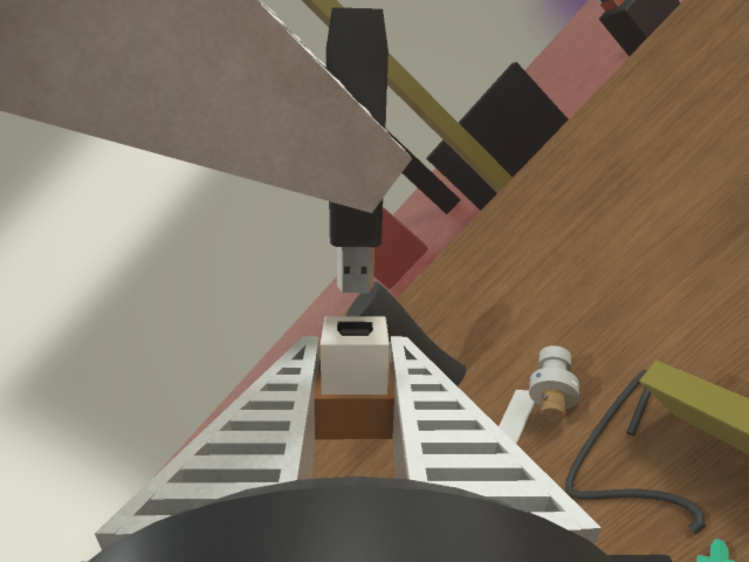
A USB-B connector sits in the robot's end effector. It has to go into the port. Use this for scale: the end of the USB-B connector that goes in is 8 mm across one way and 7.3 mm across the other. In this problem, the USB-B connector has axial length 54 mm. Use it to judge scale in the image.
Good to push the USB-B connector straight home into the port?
No. Swing the USB-B connector's tail end 9° further from the camera, pivoting on its tip. Then guide it straight in.
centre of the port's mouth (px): (355, 328)
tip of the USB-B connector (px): (355, 285)
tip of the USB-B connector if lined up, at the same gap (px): (355, 285)
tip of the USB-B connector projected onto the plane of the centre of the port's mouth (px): (355, 328)
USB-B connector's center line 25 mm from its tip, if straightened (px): (356, 170)
